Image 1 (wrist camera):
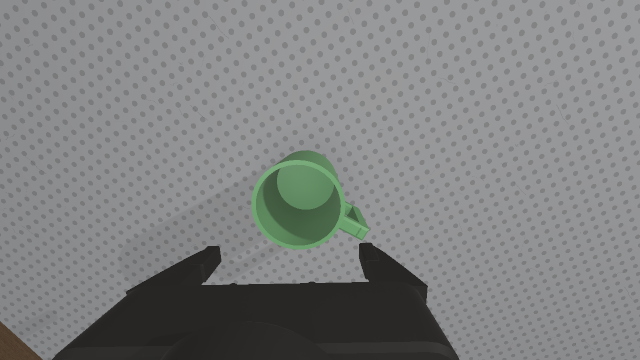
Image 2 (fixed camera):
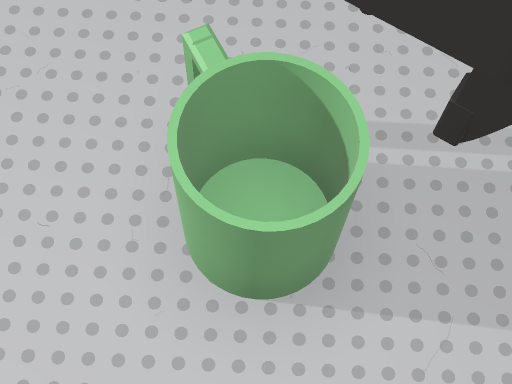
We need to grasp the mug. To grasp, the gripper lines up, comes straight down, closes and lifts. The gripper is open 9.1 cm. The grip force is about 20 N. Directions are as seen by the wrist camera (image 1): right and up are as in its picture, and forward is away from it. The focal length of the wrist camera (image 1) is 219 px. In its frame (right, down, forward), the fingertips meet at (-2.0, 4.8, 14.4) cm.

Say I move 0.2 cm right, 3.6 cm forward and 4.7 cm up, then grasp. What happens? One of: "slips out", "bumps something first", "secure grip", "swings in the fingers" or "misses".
secure grip
